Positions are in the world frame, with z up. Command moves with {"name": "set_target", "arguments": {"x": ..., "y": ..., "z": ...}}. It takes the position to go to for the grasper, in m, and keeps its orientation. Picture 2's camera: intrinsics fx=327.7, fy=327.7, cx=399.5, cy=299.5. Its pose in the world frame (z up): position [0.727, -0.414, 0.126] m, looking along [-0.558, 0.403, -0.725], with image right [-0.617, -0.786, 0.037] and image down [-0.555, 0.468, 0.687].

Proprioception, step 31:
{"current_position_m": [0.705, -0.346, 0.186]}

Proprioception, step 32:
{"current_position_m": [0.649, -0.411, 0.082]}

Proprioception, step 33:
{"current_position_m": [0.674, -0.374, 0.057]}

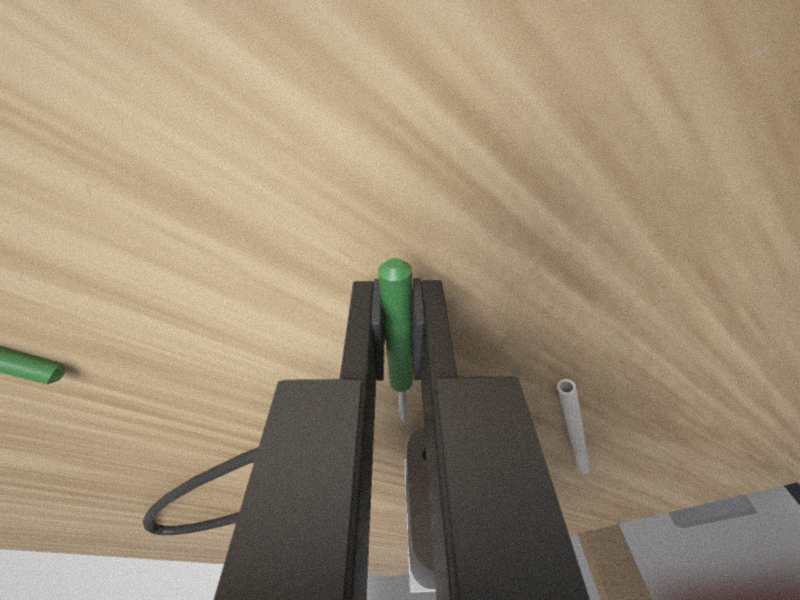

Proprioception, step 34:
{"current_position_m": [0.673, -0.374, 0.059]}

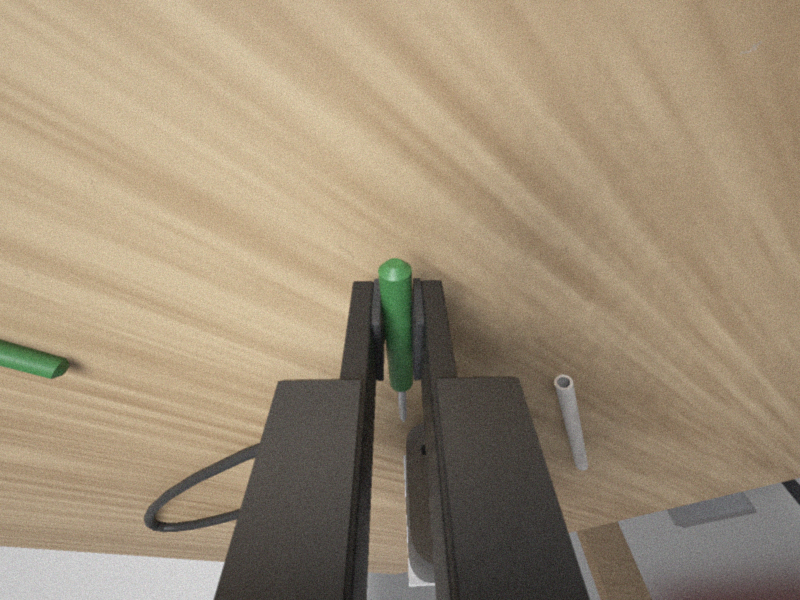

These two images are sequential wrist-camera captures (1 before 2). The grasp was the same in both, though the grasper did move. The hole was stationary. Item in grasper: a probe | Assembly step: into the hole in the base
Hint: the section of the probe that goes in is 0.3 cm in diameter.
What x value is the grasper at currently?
0.673
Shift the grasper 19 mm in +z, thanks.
{"name": "set_target", "arguments": {"x": 0.673, "y": -0.374, "z": 0.078}}
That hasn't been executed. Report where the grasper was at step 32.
[0.649, -0.411, 0.082]
